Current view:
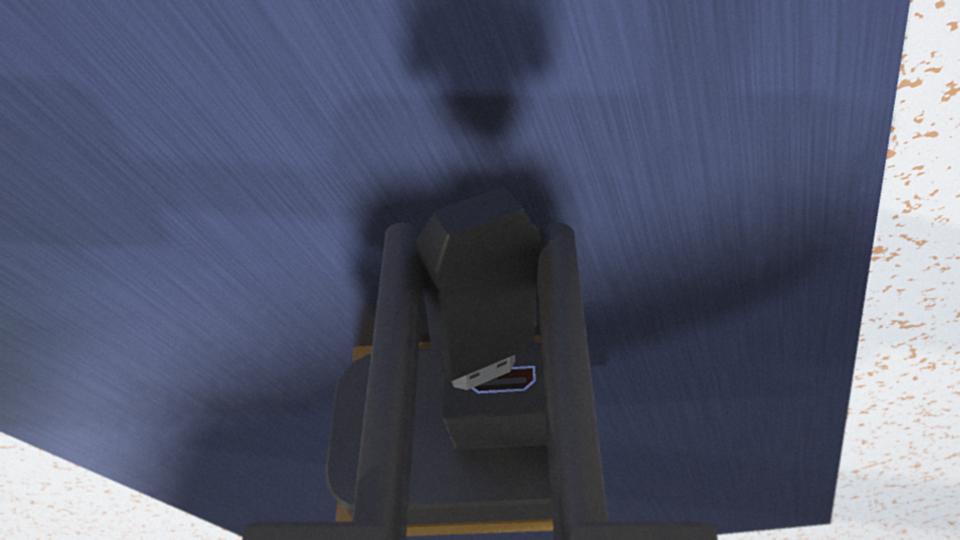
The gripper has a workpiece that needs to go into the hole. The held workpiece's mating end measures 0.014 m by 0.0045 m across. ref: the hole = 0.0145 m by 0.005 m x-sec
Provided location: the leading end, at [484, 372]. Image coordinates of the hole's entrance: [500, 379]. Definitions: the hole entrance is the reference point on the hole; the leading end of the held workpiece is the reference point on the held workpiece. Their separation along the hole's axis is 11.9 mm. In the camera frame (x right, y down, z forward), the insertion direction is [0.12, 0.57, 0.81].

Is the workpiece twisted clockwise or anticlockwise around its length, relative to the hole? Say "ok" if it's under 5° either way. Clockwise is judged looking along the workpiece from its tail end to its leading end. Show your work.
Across its leading end, its midline runs from [453, 385] to [514, 360]
Matched to the hole, that would run from [450, 373] to [517, 372]
So it's rolled about 26° anticlockwise
Answer: anticlockwise

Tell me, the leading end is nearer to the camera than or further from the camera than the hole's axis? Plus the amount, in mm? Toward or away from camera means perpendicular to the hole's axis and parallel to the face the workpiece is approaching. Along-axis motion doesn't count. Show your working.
Leading end at [484, 372], hole at [500, 379]
Gap along the axis ≈ 11.9 mm
Pushed straight in, it lands at [490, 397]
Its miss has a component of 14.7 px nearer to the camera
Scale that way ≈ 4.09 px/mm
Offset = 14.7 / 4.09 = 3.6 mm
Answer: nearer, 3.6 mm

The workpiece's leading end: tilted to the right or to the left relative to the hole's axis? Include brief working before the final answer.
Leading end at [484, 372]
30 mm back along its center line: [480, 280]
If it were straight, that would be at [464, 294]
The difference has a component of 18.8 px to the right
At about 5.73 px/mm, that's 18.8 / 5.73 = 3.3 mm
Its tail end leans asin(3.3 / 30) = 6° that way, so its leading end points to the left
Answer: left

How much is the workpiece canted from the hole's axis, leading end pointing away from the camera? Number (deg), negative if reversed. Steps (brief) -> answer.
If it were straight, the workpiece would be seen about 28° from end-on
It's seen about 32° from end-on
Its tail end leans 32 - 28 = 4° further from the camera, so its leading end points nearer to the camera
Answer: -4

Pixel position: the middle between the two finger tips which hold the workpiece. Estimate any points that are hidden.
[480, 240]

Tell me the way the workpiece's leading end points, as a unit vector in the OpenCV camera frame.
[0.03, 0.65, 0.76]
